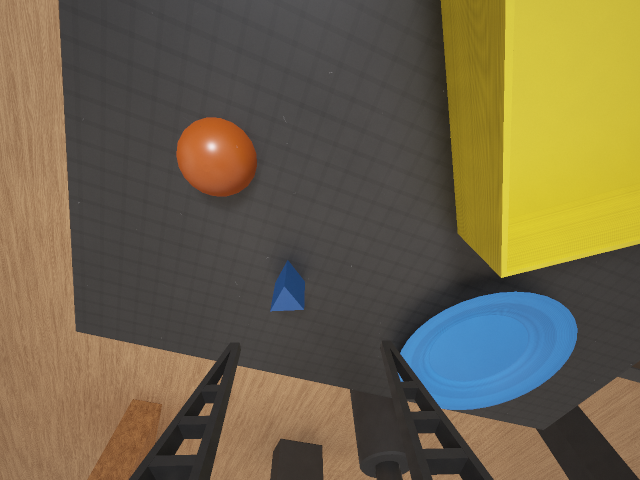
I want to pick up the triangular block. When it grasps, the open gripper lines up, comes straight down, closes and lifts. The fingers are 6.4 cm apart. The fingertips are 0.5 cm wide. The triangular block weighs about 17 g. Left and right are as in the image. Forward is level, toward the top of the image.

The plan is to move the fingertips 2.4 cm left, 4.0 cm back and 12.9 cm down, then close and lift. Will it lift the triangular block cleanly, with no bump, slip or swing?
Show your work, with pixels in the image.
Open fingertips: [250, 261] and [319, 261]
Their height above the table: 1.8 cm
Way in: clear.
Between the pads: nothing. They close 0.7 cm to the side of it.
Answer: No.

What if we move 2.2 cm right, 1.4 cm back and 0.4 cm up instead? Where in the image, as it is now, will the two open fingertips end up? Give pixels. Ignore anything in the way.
[289, 372] and [424, 370]

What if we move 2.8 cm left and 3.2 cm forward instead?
[157, 291] and [319, 290]

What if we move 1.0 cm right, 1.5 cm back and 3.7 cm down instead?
[274, 311] and [381, 310]

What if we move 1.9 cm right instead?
[283, 345] and [422, 343]
